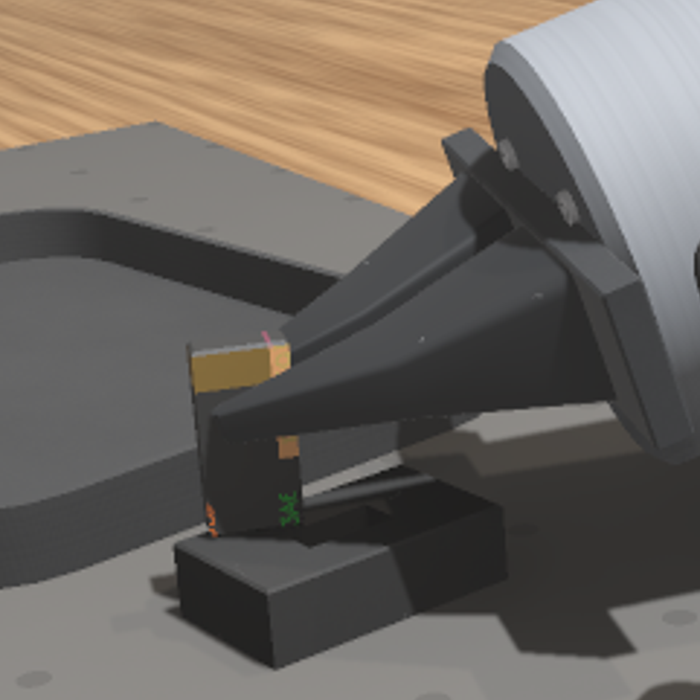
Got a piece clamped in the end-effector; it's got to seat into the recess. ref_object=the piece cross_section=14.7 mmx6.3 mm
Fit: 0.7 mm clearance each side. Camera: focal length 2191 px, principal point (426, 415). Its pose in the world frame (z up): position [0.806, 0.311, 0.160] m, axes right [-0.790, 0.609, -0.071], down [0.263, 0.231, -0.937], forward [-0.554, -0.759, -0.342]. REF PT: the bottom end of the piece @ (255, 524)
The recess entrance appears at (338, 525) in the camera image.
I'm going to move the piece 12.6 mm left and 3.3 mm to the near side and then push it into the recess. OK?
No. That move goes the wrong way. Roll the piece 25° counterclockwise, as seen from its upper end. Shift the piece 12.6 mm right and 3.3 mm to the near side. Then guide it straight in.
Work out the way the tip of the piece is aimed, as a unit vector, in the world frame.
[0.00, -0.01, -1.00]
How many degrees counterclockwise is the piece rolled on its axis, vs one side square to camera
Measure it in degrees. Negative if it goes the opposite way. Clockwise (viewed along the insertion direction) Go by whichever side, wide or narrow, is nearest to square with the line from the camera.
6
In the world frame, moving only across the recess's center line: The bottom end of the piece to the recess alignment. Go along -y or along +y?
+y
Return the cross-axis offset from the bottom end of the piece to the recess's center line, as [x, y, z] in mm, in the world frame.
[-8.9, 9.5, 0.0]
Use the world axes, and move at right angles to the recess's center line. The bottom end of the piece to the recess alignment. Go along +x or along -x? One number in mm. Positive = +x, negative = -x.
-8.9
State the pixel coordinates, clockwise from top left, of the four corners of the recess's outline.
(280, 534), (365, 504), (395, 517), (309, 548)
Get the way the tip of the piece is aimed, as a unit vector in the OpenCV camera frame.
[0.06, 0.93, 0.35]
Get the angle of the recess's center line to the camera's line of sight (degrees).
67°
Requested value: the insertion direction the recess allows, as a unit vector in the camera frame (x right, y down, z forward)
[0.07, 0.94, 0.34]
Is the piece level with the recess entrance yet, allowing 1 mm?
yes
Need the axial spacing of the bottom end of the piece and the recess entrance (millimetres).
0.2 mm
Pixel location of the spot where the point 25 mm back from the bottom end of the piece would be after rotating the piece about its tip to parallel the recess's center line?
(238, 371)
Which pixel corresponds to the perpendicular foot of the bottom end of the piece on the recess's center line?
(338, 524)
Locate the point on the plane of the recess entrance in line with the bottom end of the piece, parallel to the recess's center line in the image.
(255, 526)
